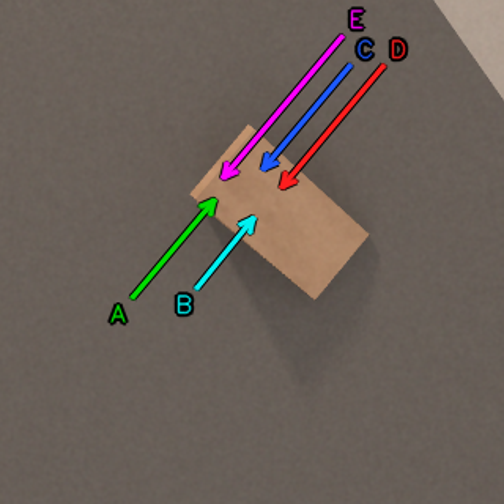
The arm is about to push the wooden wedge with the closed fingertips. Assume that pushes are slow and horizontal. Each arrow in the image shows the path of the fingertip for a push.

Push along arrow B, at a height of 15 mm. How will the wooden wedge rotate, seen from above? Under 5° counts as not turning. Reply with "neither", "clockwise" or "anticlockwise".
neither
